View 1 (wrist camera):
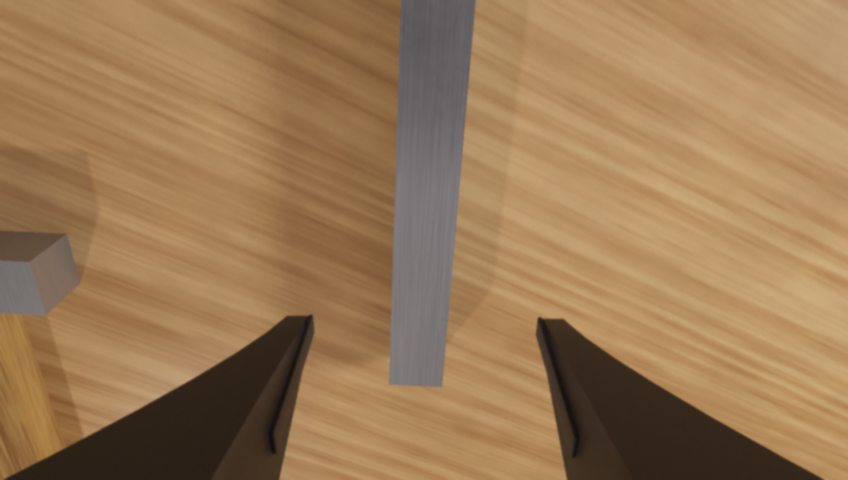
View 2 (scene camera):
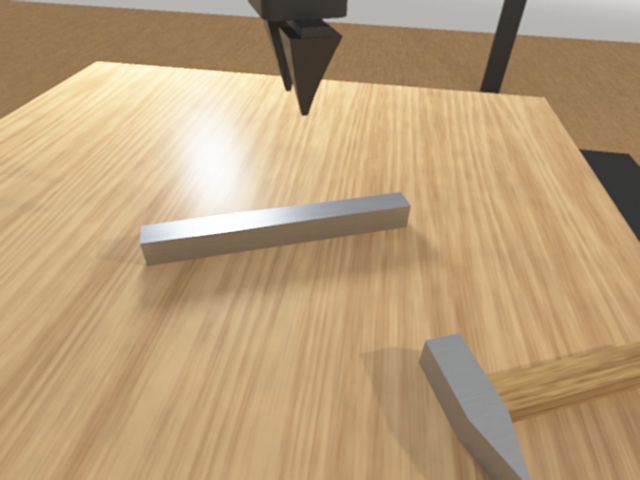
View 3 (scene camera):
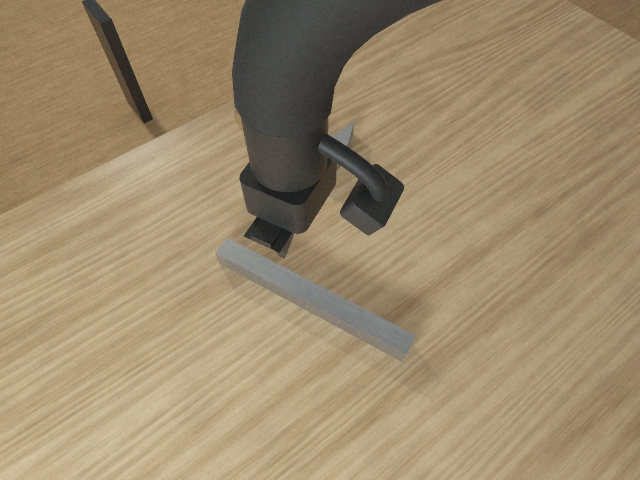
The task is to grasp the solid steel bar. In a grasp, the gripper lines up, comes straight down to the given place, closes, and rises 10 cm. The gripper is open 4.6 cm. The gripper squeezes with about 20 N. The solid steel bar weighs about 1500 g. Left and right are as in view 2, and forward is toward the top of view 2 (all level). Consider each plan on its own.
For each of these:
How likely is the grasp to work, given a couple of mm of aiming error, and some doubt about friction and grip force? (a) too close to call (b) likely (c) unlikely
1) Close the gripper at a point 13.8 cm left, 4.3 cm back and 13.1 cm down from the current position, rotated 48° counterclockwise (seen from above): c
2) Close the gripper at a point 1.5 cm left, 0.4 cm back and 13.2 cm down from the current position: b
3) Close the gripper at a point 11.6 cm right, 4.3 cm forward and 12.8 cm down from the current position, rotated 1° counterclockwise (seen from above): c
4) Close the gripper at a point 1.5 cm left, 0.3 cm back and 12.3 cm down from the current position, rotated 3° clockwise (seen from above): a
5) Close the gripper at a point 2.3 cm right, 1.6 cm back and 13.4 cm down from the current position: c
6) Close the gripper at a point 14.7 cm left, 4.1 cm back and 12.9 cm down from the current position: c
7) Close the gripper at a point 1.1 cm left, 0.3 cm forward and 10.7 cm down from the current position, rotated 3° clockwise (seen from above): c
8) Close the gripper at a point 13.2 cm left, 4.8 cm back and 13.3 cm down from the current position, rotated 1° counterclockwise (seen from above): c
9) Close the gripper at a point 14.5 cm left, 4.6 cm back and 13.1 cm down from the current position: c
